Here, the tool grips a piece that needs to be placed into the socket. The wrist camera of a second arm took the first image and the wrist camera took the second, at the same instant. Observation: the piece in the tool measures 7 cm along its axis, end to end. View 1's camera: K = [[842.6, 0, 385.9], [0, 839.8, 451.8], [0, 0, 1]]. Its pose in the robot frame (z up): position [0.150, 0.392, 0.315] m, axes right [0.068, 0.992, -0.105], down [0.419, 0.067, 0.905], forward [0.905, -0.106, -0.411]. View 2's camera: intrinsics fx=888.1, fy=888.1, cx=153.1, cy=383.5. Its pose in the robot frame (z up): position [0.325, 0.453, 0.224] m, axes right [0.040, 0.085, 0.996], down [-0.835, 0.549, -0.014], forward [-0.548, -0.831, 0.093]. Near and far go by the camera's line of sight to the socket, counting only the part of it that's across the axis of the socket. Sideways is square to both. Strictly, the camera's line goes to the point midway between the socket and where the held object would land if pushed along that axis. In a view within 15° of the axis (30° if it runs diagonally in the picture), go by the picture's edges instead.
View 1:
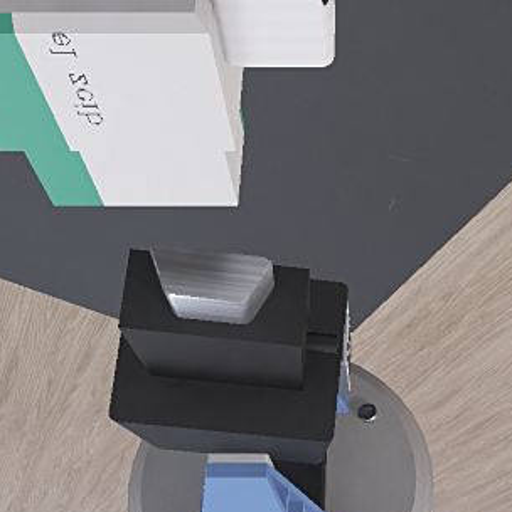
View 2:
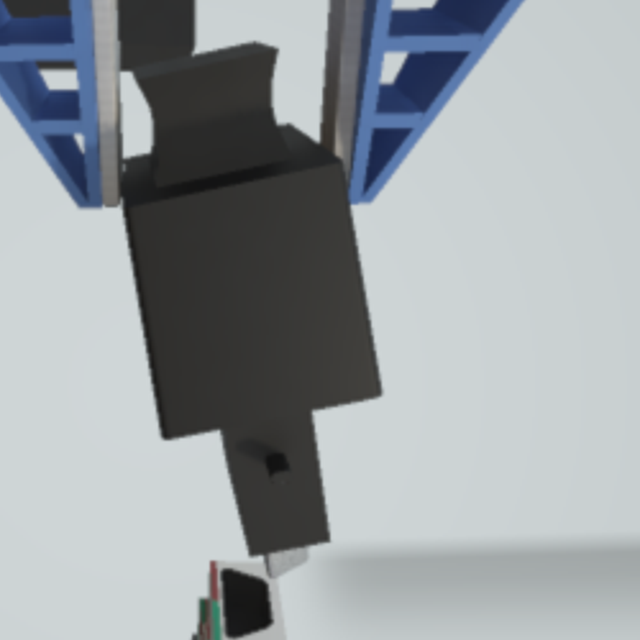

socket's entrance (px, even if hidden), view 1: (151, 164)
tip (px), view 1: (208, 274)
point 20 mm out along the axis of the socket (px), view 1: (190, 272)
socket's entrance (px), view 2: (246, 602)
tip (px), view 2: (282, 546)
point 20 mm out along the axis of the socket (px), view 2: (254, 501)
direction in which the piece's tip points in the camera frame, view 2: [0.20, 0.89, 0.40]
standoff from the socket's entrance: 15 mm
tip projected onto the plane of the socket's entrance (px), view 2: (275, 619)
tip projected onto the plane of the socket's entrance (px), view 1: (181, 195)
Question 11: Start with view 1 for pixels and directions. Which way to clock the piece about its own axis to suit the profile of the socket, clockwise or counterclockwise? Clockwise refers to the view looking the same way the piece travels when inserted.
clockwise
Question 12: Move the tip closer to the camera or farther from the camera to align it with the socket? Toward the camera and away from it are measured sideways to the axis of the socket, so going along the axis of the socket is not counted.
farther
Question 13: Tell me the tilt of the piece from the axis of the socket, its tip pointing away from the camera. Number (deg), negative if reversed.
-13
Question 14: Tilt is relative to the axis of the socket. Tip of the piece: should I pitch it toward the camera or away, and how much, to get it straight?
Away, 13°
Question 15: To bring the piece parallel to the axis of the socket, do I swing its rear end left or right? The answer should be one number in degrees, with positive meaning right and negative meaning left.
0
